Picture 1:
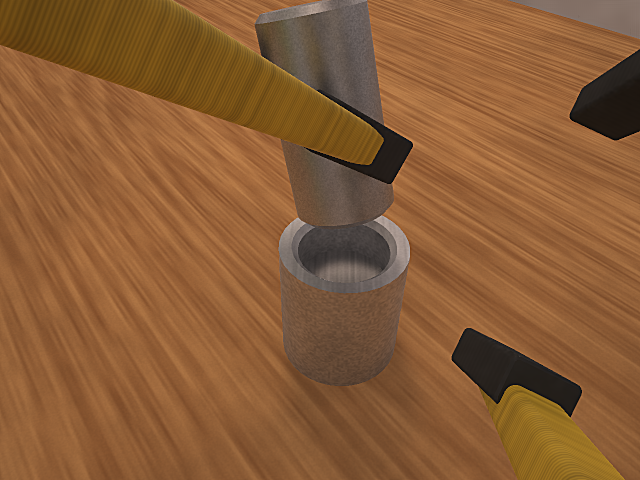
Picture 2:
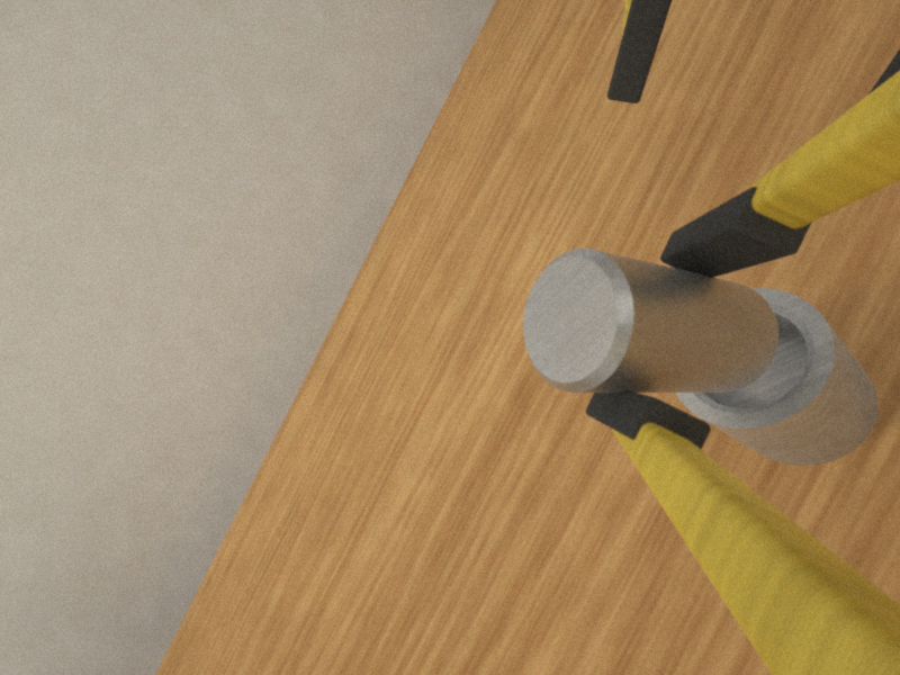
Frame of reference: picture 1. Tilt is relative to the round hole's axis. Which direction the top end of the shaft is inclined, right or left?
It is inclined to the left.

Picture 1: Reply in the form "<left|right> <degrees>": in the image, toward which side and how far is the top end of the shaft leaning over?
left 13

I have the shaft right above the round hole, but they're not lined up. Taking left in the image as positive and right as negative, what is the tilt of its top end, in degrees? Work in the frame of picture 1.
13°

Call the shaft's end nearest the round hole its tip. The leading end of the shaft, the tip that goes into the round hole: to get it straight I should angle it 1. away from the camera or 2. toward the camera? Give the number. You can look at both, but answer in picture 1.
1
